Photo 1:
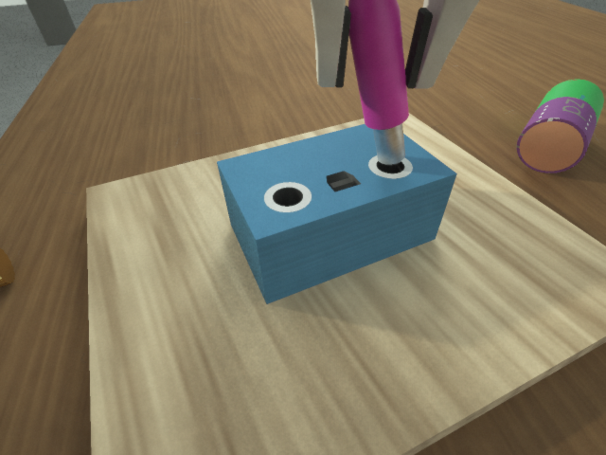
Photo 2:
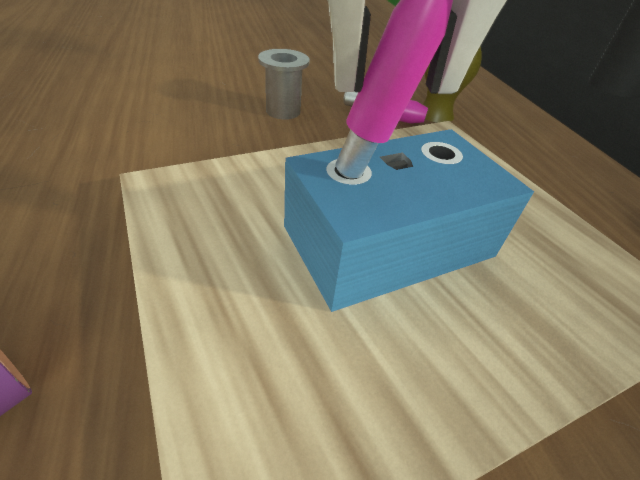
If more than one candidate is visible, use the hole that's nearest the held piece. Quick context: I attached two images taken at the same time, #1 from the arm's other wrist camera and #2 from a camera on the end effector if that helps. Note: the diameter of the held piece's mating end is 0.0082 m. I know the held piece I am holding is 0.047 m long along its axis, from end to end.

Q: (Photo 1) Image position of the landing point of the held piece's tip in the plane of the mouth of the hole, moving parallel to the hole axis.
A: x=391, y=162
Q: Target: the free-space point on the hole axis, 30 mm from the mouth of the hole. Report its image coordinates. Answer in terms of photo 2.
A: x=366, y=61
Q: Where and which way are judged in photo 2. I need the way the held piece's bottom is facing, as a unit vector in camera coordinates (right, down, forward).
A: [-0.33, 0.67, 0.67]
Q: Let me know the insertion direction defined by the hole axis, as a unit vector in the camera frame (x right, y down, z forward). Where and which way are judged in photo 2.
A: [-0.08, 0.71, 0.70]
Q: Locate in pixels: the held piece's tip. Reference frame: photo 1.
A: x=391, y=159
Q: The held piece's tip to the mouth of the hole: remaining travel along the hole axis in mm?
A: 0.9 mm
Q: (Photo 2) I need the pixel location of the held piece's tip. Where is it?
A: x=347, y=171
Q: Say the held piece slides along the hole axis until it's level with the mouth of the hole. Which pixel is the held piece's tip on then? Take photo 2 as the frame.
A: x=347, y=174
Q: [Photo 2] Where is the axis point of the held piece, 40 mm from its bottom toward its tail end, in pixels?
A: x=419, y=21
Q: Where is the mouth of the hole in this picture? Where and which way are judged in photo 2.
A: x=349, y=170
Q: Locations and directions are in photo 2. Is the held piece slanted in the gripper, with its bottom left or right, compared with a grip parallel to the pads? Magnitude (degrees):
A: left, 17°
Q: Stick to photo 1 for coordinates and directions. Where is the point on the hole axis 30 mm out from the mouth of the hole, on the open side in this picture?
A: x=408, y=61
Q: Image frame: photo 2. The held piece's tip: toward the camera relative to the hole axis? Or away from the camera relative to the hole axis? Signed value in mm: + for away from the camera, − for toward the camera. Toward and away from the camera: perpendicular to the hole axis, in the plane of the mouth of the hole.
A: -2.0
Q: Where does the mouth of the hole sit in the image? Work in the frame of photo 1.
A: x=390, y=165
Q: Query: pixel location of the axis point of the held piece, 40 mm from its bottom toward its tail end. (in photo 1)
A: x=372, y=15
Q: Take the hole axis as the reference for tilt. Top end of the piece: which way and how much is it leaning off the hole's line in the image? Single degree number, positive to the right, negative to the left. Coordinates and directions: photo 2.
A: 15°
